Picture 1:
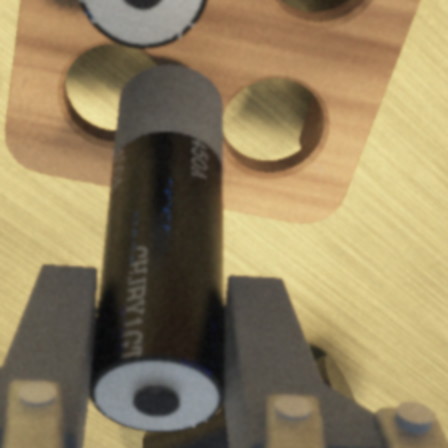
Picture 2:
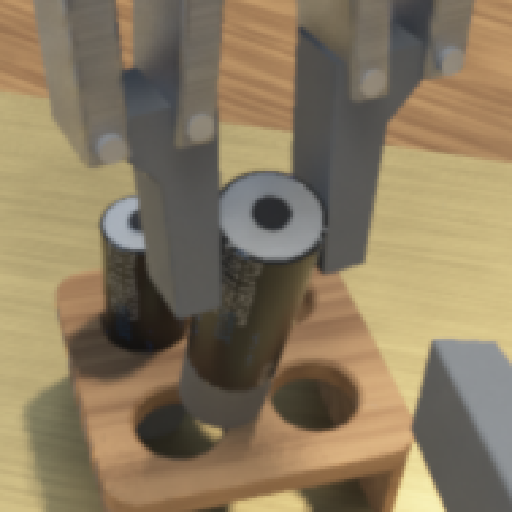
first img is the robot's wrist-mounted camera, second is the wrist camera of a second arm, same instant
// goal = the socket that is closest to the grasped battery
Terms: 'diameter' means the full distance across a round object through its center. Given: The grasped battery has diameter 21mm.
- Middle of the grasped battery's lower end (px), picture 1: (170, 107)
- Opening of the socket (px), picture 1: (114, 96)
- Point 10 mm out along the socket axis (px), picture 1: (112, 117)
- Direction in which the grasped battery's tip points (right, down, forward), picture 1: [0.04, -0.78, 0.63]
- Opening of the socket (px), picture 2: (178, 420)
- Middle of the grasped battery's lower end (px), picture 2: (222, 389)
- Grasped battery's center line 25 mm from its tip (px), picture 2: (236, 337)
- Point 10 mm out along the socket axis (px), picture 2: (178, 393)
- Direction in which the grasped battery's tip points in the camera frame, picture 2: [-0.05, 0.46, 0.89]
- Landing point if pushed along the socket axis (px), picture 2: (221, 403)
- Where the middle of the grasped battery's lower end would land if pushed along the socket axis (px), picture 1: (170, 96)

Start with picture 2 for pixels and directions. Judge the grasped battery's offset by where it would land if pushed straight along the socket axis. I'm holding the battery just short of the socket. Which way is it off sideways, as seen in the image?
Right.

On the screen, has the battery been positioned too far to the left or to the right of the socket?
It has been positioned too far to the right.

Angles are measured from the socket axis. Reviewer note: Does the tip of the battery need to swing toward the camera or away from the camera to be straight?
The tip needs to swing 13° toward the camera.

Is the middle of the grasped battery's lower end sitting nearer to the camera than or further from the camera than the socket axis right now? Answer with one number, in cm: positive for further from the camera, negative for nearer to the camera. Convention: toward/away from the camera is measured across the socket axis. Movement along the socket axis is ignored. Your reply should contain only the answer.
0.55

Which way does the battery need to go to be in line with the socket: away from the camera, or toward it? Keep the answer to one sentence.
It needs to go toward the camera.
